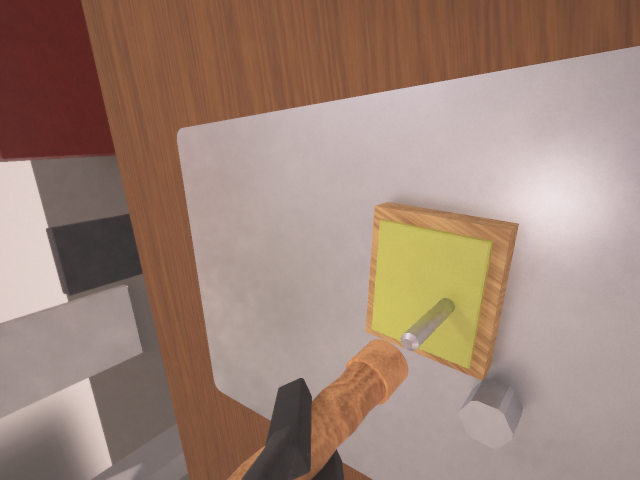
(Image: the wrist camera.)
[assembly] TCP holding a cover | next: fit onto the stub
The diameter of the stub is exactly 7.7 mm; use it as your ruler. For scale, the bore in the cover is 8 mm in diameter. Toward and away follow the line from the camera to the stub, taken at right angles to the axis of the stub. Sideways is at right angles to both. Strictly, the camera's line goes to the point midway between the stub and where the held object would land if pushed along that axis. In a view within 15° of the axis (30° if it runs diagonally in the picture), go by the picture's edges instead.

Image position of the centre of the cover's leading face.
(387, 360)
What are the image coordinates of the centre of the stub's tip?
(407, 343)
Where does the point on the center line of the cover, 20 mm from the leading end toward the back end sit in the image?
(355, 392)
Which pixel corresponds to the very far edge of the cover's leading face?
(376, 370)
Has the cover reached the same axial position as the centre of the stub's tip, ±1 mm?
no
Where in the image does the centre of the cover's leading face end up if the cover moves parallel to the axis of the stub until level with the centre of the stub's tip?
(403, 344)
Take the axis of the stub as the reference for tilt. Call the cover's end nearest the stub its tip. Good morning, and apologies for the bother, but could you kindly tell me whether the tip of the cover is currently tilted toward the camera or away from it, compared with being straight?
Toward
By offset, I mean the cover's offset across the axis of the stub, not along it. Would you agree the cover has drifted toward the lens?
No
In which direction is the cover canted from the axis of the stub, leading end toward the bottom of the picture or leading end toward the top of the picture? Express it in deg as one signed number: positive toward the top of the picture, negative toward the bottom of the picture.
1
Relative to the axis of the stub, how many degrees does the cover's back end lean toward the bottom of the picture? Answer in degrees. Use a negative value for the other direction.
1
